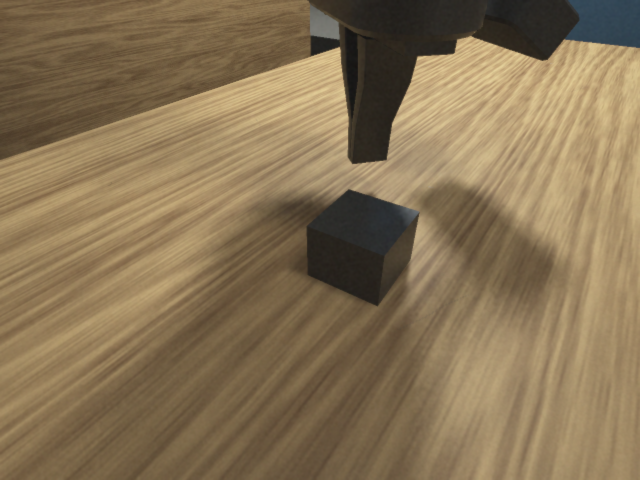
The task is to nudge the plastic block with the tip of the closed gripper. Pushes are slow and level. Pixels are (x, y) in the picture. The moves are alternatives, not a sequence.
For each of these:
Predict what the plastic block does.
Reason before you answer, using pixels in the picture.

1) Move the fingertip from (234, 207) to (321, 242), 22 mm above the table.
Center of mass: (362, 244)
Looking along the push, its line passes 17 mm right of the center of mass.
Pushing on the right turns it counterclockwise.
Answer: It slides, and turns counterclockwise by about 30° (seen from above).

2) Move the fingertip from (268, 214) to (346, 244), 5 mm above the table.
Center of mass: (362, 244)
Looking along the push, its line passes 7 mm left of the center of mass.
Pushing on the left turns it clockwise.
Answer: It slides, and turns clockwise by about 25° (seen from above).

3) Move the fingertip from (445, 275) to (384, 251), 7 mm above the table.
Center of mass: (362, 244)
Looking along the push, its line passes 9 mm right of the center of mass.
Pushing on the right turns it counterclockwise.
Answer: It slides, and turns counterclockwise by about 30° (seen from above).

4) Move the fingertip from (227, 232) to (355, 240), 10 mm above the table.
Center of mass: (362, 244)
Looking along the push, its line passes 8 mm left of the center of mass.
Pushing on the left turns it clockwise.
Answer: It slides, and turns clockwise by about 25° (seen from above).

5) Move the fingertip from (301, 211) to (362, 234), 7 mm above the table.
Center of mass: (362, 244)
Looking along the push, its line passes 15 mm left of the center of mass.
Pushing on the left turns it clockwise.
Answer: It slides, and turns clockwise by about 40° (seen from above).
